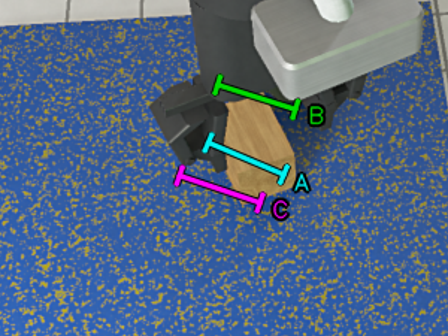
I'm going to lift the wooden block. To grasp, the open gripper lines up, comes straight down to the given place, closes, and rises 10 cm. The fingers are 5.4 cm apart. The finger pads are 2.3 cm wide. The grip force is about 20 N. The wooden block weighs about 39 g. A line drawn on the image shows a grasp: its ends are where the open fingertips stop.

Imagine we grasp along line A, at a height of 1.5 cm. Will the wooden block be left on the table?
Yes.
